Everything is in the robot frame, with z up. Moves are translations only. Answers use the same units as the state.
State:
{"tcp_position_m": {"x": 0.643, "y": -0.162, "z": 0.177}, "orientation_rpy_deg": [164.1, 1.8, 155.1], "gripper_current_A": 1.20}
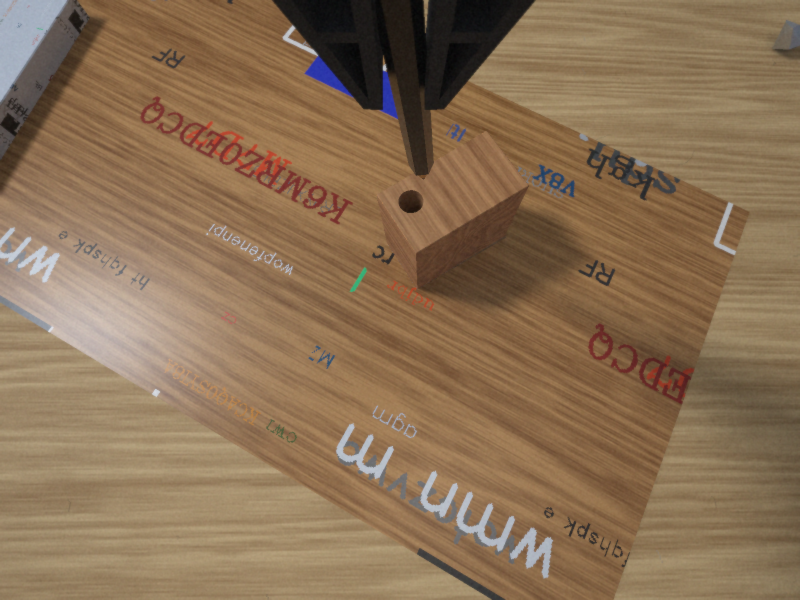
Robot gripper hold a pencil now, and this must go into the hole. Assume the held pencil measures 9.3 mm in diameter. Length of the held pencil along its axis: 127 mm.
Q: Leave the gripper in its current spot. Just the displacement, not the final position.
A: {"x": 0.000, "y": 0.000, "z": 0.000}
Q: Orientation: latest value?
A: [164.1, 1.8, 155.1]
